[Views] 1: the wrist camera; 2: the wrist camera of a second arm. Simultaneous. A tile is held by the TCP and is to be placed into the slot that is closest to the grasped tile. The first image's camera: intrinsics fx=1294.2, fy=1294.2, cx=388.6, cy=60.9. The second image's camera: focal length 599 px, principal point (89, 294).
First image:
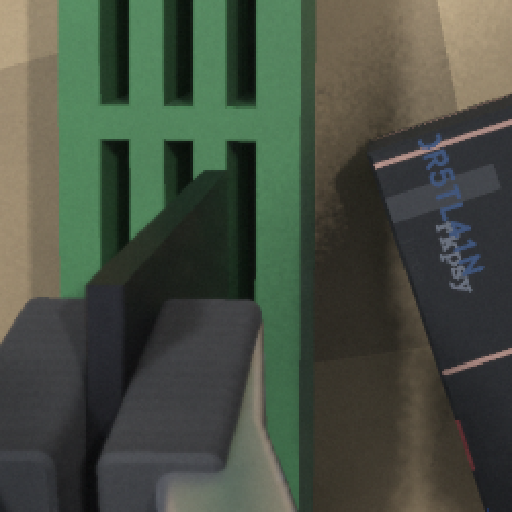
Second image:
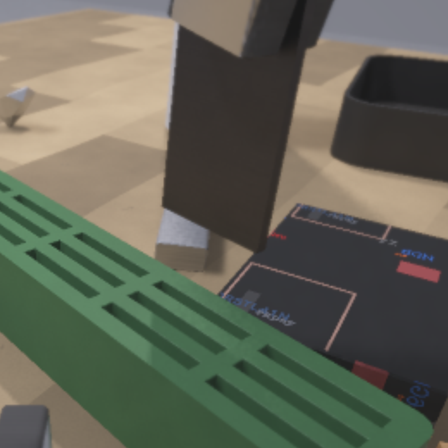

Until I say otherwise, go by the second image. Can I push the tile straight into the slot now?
Yes. It's lined up and straight, so guide it straight in.
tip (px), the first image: (216, 288)
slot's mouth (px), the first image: (241, 250)
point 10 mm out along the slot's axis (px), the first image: (231, 266)
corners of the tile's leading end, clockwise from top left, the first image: (204, 169), (228, 169), (228, 406), (204, 406)
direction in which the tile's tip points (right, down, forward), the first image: [0.01, -0.06, 1.00]
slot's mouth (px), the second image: (199, 307)
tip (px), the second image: (209, 227)
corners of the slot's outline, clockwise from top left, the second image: (152, 284), (162, 280), (251, 334), (241, 340)
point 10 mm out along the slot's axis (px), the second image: (204, 272)
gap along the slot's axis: 21.8 mm
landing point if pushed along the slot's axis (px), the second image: (198, 308)
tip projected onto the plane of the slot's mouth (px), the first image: (239, 249)
